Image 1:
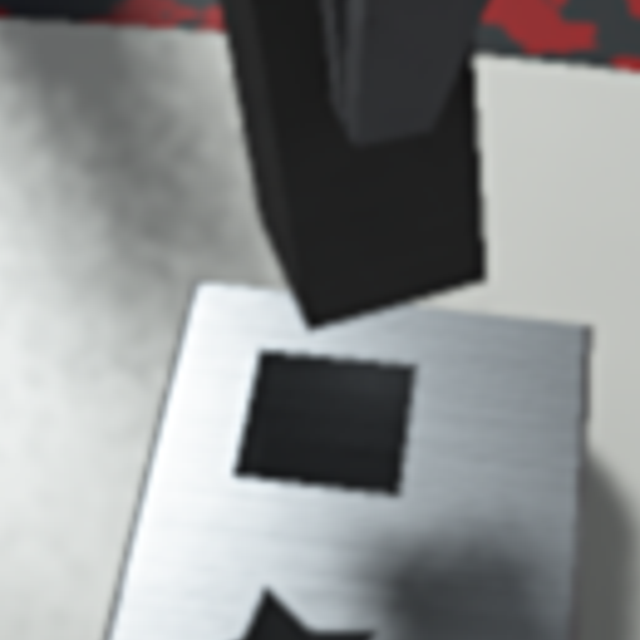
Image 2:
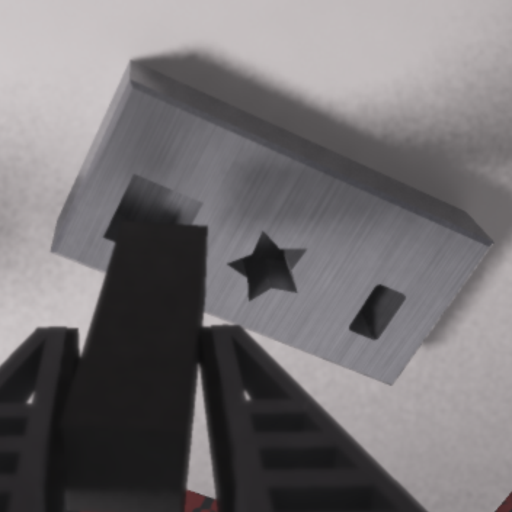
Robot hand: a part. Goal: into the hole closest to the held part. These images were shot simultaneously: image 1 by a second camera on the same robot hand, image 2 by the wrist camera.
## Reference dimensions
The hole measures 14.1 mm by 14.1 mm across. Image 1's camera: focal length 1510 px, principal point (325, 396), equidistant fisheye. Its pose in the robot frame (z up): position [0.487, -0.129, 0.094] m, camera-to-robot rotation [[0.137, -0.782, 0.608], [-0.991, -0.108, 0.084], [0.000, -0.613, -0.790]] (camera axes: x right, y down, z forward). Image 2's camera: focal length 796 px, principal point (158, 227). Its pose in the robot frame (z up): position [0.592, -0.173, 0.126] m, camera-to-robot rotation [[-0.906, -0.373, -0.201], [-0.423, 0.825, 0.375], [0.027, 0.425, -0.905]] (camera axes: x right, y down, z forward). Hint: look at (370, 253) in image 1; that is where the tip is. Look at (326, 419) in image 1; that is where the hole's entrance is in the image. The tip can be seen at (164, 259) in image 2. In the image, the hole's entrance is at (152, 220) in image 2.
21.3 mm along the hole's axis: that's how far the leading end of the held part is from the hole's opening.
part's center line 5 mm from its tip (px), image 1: (363, 200)
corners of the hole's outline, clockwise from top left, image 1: (258, 347), (417, 364), (400, 497), (230, 478)
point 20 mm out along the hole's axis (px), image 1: (326, 259)
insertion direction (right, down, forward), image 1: [0.00, 0.61, 0.79]
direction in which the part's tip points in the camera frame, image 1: [0.11, 0.69, 0.72]
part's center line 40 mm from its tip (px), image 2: (130, 437)
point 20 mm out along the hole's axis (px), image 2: (155, 271)
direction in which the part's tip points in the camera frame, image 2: [0.11, -0.49, 0.87]
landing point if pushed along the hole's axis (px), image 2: (160, 206)
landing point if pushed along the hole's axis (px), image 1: (364, 425)
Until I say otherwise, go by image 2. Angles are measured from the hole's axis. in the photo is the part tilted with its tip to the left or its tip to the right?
right
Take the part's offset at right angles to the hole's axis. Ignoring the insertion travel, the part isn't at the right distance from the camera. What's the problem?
It's too close to the camera.
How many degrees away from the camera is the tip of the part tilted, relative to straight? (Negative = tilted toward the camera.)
-4°
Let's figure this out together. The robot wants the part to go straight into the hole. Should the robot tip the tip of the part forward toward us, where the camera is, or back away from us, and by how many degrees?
Back away from us, 4 degrees.
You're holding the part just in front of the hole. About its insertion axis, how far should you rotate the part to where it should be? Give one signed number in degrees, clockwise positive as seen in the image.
+25°
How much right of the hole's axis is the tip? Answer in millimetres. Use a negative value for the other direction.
1.7
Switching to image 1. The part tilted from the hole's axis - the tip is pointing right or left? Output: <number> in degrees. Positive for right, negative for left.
7
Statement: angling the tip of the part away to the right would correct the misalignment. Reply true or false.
false
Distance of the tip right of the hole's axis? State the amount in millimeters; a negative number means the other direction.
3.2
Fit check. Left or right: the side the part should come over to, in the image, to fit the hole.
Left
